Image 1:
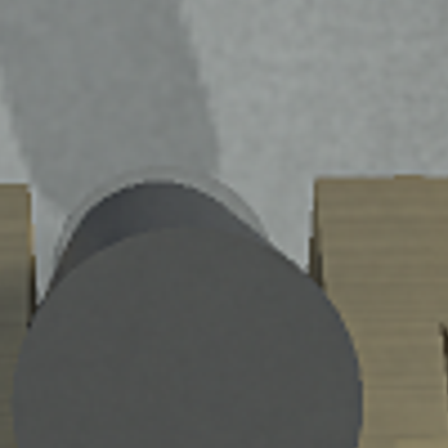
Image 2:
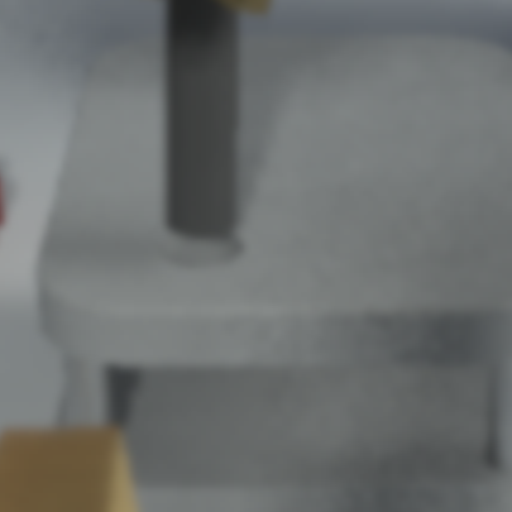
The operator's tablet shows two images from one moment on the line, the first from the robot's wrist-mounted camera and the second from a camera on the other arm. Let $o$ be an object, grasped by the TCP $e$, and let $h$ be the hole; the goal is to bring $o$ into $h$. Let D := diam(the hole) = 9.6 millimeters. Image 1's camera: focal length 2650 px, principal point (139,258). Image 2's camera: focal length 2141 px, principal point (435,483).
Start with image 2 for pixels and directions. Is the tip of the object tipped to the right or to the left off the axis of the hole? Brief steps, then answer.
Tip at (200,223)
20 mm back along its center line: (201,53)
If it were straight, that would be at (191,56)
The difference has a component of 10.1 px to the right
At about 9.3 px/mm, that's 10.1 / 9.3 = 1.1 mm
Its tail end leans asin(1.1 / 20) = 3° that way, so its tip points to the left
Answer: Left
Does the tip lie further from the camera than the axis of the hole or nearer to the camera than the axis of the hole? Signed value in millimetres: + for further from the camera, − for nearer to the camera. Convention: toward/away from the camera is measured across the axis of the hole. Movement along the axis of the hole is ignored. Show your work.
Tip at (200,223), hole at (201,248)
Gap along the axis ≈ 2.9 mm
Pushed straight in, it lands at (201,246)
Its miss has a component of 1.2 px further from the camera
Scale that way ≈ 3.98 px/mm
Offset = 1.2 / 3.98 = 0.3 mm
Answer: 0.3
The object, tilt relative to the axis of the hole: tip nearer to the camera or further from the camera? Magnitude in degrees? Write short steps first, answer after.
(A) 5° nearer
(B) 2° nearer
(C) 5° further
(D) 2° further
Tip at (200,223)
20 mm back along its center line: (201,53)
If it were straight, that would be at (191,56)
The difference has a component of 2.5 px further from the camera
At about 3.5 px/mm, that's 2.5 / 3.5 = 0.7 mm
Its tail end leans asin(0.7 / 20) = 2° that way, so its tip points nearer to the camera
Answer: B
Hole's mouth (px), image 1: (163,278)
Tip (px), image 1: (158,279)
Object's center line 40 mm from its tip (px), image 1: (179,369)
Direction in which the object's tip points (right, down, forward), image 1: [-0.01, -0.05, 1.00]
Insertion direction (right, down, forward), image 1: [0.03, -0.11, 0.99]
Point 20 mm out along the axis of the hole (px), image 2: (193,82)
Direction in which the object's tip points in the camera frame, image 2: [-0.07, 0.86, 0.51]
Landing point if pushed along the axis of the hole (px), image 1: (160,271)
